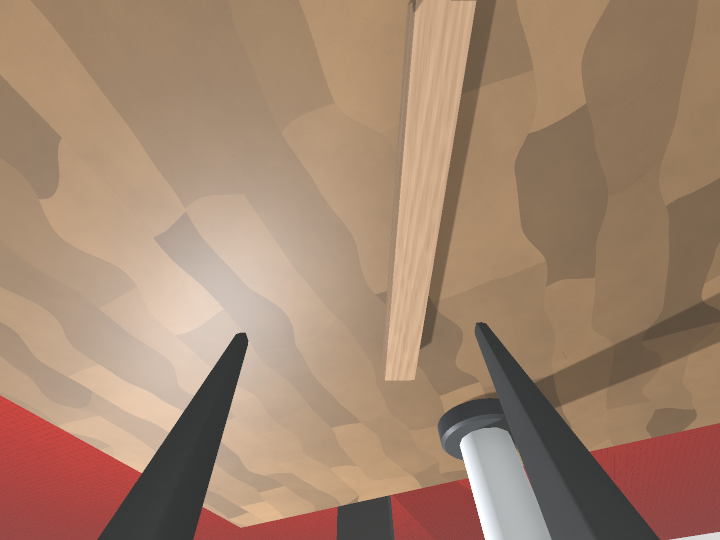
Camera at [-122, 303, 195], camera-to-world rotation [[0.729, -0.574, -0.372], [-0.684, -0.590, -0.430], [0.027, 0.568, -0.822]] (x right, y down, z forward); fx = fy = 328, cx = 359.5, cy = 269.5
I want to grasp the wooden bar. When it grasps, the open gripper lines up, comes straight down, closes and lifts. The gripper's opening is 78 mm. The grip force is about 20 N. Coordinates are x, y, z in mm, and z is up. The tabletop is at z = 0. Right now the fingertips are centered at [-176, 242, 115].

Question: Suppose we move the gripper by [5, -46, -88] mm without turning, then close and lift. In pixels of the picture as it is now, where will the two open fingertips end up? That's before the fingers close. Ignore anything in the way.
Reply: [351, 265] and [477, 260]

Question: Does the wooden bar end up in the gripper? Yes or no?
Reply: No

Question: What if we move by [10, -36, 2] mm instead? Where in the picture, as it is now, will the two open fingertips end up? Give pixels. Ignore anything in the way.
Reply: [342, 376] and [551, 367]

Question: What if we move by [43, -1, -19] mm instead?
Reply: [339, 235] and [566, 225]

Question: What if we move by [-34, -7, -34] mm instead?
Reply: [233, 326] and [398, 319]

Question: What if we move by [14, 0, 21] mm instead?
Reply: [258, 366] and [542, 354]

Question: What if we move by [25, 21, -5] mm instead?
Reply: [244, 247] and [505, 236]

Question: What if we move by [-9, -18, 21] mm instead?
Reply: [259, 425] and [500, 415]

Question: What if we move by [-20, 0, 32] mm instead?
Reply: [176, 454] and [451, 441]
